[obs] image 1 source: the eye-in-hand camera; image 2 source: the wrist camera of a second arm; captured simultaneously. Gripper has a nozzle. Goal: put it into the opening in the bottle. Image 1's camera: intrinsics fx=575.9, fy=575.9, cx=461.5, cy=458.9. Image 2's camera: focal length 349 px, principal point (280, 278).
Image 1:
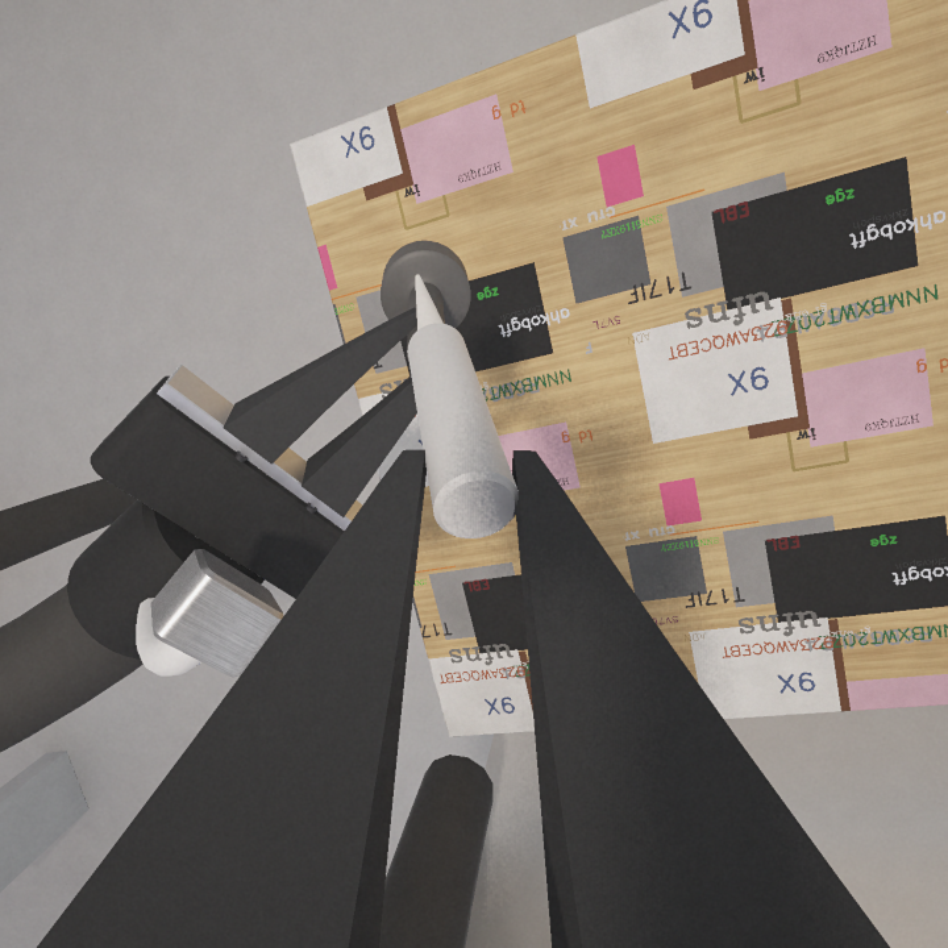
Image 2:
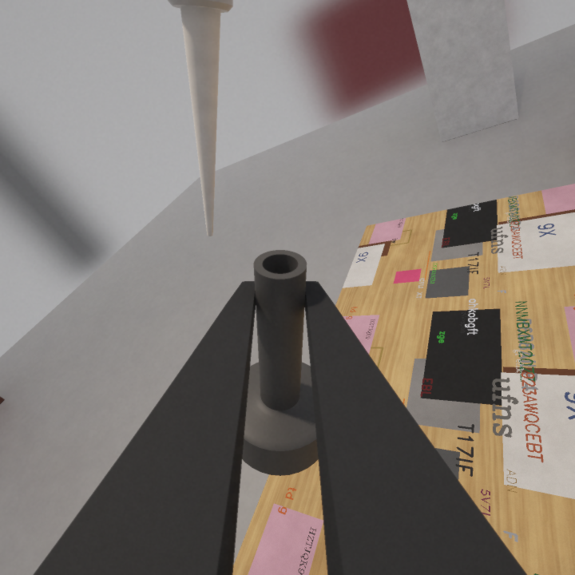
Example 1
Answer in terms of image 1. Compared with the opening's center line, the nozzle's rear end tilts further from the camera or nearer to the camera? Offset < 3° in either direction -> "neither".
neither
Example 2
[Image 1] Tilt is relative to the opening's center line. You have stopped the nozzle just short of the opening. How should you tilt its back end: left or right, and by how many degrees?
Left, 5°
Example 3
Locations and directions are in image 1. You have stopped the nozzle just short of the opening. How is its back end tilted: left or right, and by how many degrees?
Right, 5°
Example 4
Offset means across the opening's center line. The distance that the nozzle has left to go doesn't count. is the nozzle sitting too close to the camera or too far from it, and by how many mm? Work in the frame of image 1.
too close to the camera, 26 mm
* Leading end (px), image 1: (417, 277)
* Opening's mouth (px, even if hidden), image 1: (427, 352)
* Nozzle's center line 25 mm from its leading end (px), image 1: (425, 305)
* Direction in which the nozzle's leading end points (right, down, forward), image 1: [-0.14, -0.58, 0.81]
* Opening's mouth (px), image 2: (280, 263)
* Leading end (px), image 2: (210, 235)
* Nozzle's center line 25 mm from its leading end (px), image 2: (206, 149)
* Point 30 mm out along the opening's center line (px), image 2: (280, 148)
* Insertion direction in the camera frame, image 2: [0.00, 0.81, 0.58]
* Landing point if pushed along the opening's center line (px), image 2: (210, 235)
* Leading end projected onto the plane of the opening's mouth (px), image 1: (417, 277)
